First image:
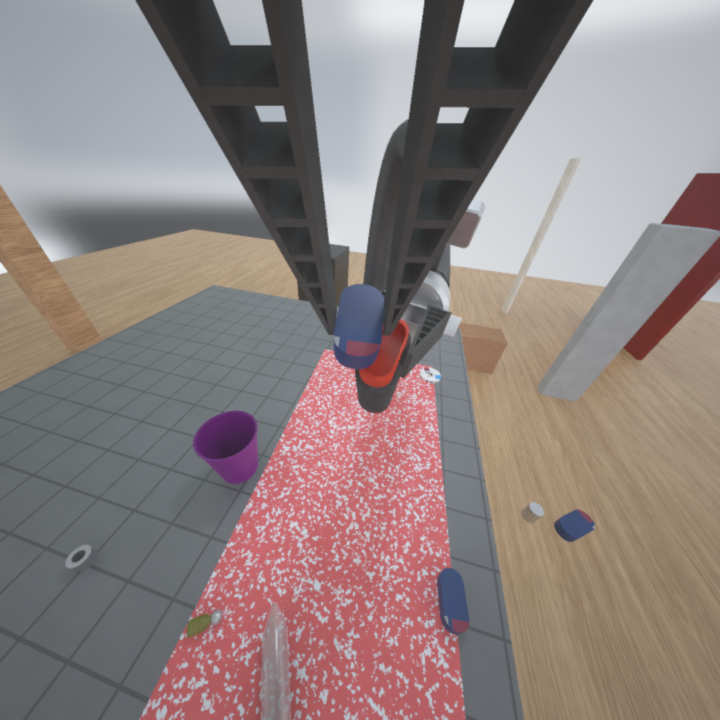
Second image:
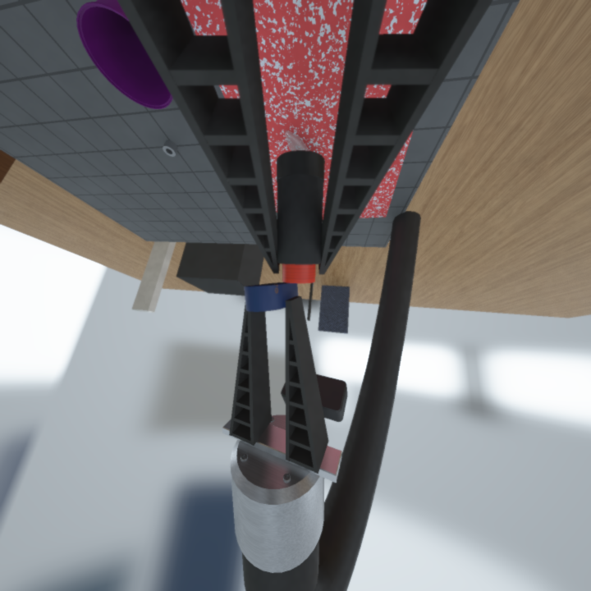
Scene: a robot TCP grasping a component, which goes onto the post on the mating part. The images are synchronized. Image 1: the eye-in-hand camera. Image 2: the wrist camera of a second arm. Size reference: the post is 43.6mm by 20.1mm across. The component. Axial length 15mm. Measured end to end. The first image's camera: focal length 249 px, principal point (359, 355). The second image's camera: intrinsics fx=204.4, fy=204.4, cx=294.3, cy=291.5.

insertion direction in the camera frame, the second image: [0.01, -0.98, -0.20]
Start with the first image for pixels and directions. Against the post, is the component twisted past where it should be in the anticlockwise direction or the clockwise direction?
anticlockwise
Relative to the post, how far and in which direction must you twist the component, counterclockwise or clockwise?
Twist it 18° clockwise.
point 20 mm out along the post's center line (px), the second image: (298, 307)
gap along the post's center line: 3.7 mm
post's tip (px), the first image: (384, 346)
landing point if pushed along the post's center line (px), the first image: (358, 335)
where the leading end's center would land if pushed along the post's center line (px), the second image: (273, 278)
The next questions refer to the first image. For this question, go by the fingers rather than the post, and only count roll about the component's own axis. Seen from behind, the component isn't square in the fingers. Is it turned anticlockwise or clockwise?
clockwise
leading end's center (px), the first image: (357, 332)
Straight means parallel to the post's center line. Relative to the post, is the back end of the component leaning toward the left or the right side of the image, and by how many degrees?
Toward the right side, 7 degrees
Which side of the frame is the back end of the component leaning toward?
Right
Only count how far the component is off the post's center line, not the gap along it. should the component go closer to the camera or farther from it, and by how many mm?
closer to the camera, 6.9 mm
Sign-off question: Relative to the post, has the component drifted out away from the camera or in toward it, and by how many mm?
Out away from the camera, 6.9 mm
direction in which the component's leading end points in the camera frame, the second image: [-0.07, -0.99, -0.08]
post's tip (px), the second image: (298, 278)
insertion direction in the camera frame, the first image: [0.03, 0.43, 0.90]
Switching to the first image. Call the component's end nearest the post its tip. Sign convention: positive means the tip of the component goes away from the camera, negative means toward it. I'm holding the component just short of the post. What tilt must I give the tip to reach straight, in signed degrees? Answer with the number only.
5
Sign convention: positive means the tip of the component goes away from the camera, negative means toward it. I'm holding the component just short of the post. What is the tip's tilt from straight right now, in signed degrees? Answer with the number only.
-5
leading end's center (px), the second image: (273, 283)
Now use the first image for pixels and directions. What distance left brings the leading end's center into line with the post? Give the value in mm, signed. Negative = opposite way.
-15.8
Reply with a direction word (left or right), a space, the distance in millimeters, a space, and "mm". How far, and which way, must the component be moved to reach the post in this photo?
right 15.8 mm
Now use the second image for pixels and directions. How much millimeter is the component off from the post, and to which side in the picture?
17.3 mm to the left
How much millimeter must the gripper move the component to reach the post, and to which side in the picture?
17.3 mm to the right
